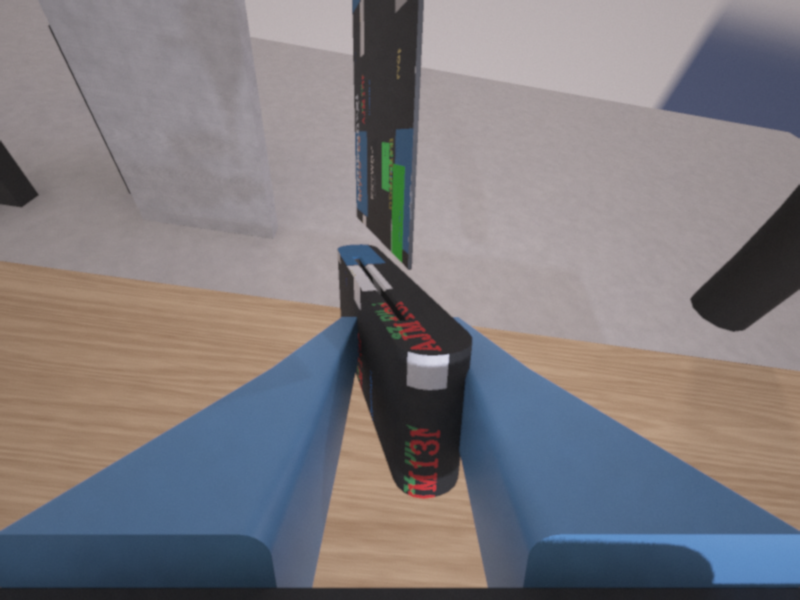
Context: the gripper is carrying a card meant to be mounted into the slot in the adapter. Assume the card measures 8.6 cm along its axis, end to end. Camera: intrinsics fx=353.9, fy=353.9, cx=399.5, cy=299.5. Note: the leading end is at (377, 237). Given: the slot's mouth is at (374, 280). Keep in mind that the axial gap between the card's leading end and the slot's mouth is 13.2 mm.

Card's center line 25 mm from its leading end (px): (377, 135)
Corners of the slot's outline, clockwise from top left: (354, 257), (359, 257), (407, 317), (399, 318)
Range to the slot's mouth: 10.3 cm
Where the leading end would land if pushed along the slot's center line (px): (377, 283)
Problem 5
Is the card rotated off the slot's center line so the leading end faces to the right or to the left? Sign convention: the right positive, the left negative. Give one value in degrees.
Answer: -0.6
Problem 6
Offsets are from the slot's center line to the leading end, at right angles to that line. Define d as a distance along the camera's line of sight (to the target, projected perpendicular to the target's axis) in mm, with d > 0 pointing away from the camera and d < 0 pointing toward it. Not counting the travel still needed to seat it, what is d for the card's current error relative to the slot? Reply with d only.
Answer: -2.5
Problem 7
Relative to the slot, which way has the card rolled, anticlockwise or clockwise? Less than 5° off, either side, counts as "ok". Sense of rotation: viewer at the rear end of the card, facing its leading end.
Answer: ok
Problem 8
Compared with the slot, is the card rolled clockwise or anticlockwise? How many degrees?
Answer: 0.0°
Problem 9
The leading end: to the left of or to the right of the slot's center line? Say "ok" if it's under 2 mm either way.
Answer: ok
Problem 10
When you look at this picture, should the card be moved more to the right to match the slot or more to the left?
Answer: left
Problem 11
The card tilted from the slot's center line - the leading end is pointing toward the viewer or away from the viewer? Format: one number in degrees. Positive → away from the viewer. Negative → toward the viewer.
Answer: 2.5
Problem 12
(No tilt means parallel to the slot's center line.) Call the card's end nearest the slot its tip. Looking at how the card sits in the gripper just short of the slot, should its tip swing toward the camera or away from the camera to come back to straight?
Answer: Its tip should swing 2.5° toward the camera.
